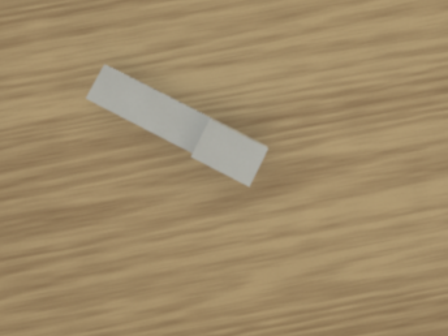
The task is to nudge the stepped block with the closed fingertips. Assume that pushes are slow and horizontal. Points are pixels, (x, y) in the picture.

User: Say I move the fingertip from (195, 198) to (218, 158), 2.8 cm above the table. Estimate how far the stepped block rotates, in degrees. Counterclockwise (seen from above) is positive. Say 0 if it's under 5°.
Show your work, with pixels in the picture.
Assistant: In the picture, it goes mostly up.
The center of mass is at (192, 130).
The push's line passes right of the center of mass.
Pushing up, right of the center of mass, turns it counterclockwise.
Answer: 23
